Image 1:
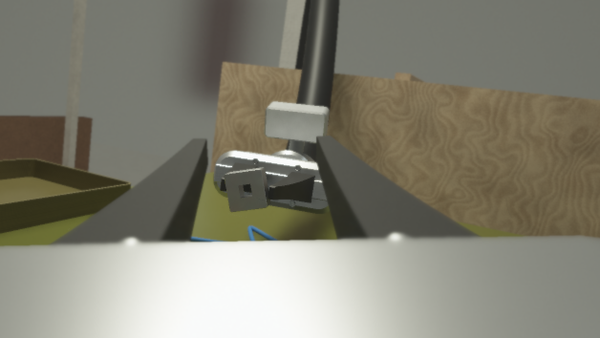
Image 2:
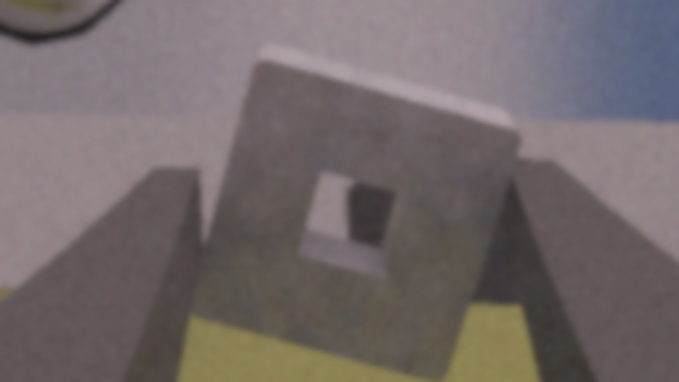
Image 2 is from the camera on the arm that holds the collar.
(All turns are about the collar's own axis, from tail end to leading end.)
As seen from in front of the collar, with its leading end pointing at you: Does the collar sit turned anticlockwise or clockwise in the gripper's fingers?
Anticlockwise
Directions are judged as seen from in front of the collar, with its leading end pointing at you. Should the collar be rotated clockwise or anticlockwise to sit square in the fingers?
Clockwise
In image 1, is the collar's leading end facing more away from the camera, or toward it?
Toward
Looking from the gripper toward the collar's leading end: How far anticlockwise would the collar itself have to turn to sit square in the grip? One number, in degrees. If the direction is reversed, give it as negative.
17
